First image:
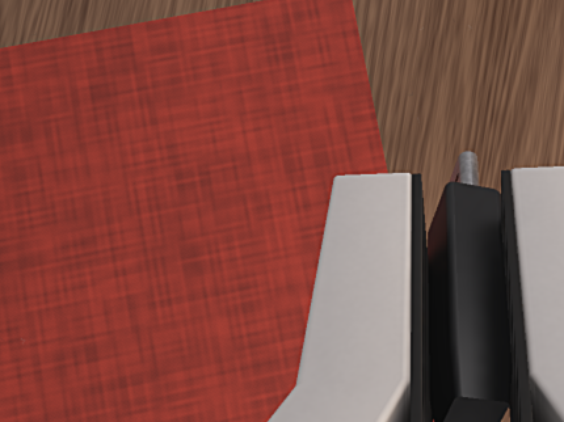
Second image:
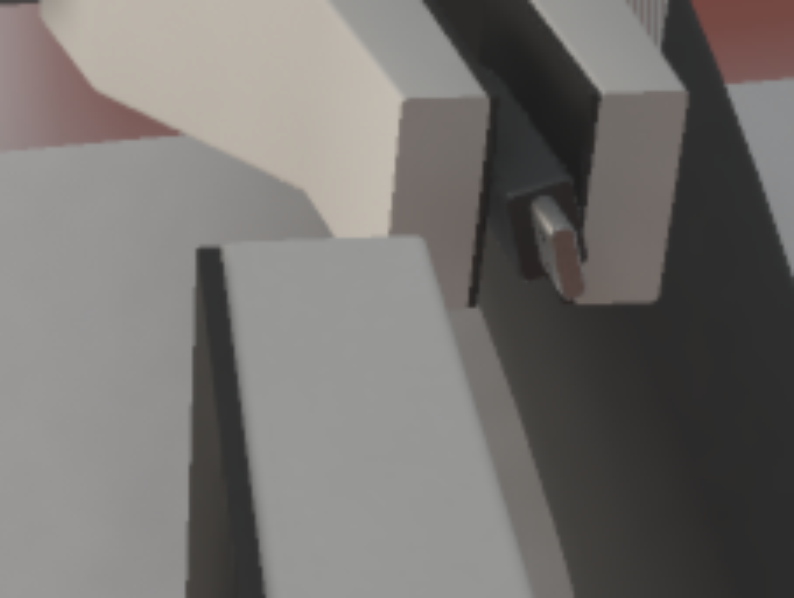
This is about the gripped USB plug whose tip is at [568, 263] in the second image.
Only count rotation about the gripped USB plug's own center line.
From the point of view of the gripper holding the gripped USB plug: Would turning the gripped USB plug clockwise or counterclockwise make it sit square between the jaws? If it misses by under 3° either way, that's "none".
counterclockwise
